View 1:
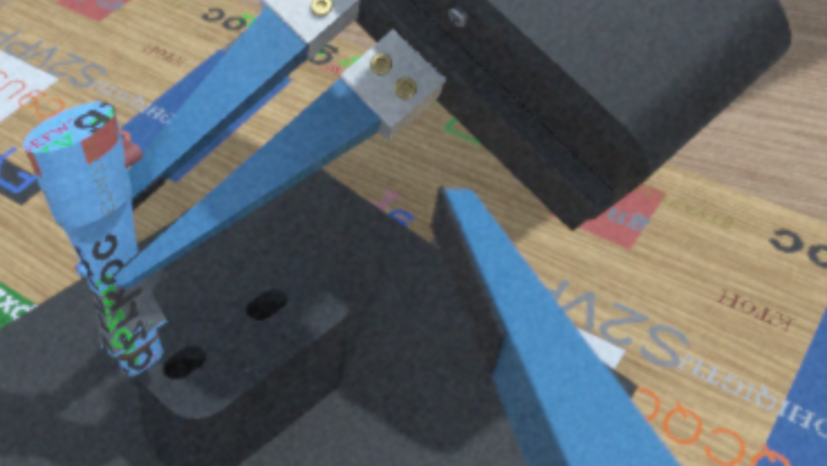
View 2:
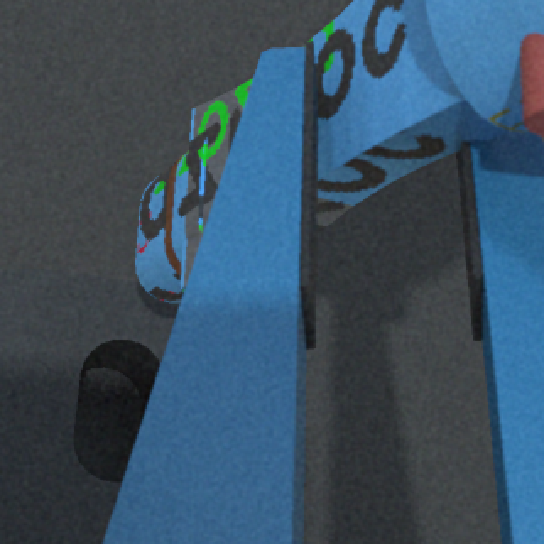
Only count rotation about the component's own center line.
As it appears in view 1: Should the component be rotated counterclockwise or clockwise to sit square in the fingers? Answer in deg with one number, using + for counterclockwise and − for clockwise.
2
